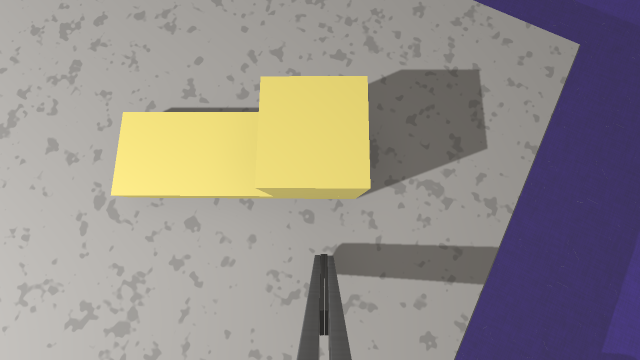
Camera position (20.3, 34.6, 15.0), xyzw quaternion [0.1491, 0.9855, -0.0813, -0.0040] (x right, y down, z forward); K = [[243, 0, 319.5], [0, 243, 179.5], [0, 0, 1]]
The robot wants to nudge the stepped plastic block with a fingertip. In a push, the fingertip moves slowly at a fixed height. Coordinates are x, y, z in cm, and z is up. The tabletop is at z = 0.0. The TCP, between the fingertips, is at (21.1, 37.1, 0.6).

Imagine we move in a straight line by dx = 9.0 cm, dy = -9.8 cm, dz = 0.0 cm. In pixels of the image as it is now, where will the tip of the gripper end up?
(139, 151)

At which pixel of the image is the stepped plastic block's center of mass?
(271, 150)

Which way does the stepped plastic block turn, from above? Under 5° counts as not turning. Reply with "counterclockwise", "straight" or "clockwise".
clockwise
